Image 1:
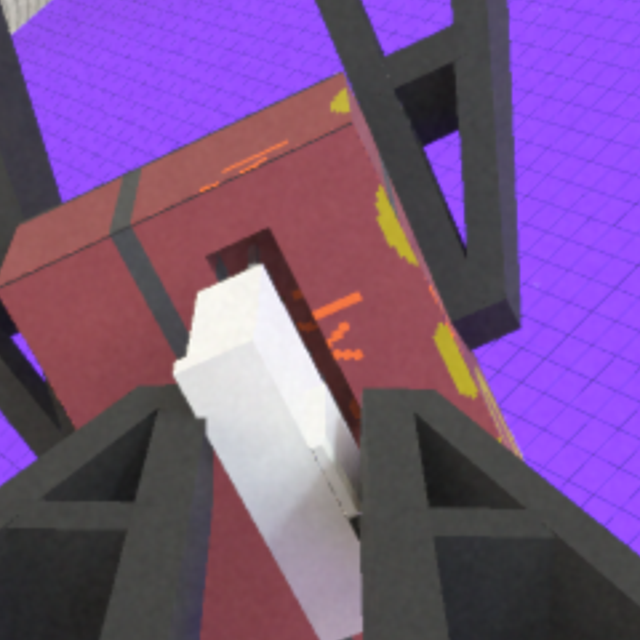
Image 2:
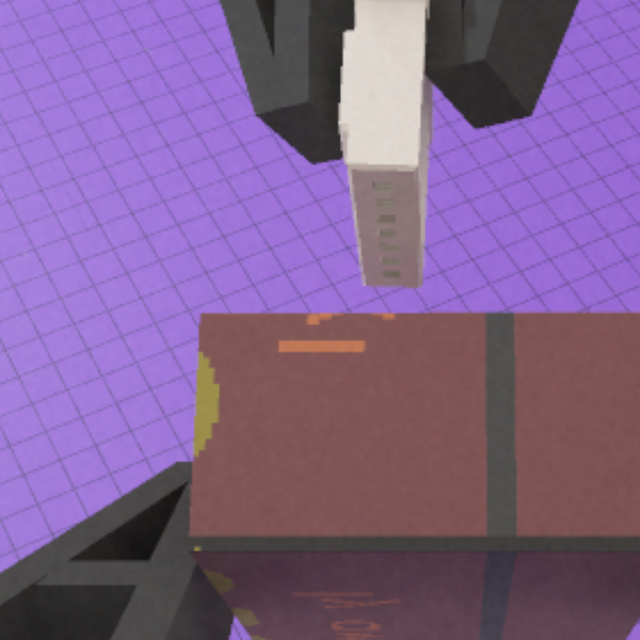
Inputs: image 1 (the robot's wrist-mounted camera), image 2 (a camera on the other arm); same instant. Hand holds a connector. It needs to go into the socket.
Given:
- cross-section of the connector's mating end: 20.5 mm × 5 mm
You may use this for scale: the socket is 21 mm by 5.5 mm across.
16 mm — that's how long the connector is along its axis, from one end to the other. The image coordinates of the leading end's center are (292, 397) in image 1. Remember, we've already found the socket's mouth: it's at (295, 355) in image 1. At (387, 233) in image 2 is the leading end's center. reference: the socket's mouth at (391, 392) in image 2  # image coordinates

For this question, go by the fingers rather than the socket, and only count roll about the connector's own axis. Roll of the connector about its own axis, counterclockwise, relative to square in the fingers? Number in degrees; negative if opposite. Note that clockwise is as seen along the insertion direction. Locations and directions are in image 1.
26
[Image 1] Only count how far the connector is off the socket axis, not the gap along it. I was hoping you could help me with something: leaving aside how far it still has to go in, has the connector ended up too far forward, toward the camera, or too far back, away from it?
forward
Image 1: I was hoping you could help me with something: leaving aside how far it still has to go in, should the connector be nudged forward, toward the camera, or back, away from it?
back
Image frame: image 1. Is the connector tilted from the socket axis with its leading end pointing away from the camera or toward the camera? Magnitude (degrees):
Toward, 1 deg
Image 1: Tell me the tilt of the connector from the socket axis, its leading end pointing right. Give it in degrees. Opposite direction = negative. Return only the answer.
2
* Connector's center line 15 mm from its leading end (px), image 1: (289, 494)
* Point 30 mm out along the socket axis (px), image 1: (304, 536)
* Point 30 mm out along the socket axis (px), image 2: (396, 40)
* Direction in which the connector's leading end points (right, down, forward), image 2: [-0.04, 0.96, -0.26]
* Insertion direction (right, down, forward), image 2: [-0.01, 0.96, -0.27]
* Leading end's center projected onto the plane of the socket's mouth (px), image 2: (385, 384)
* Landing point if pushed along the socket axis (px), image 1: (290, 334)
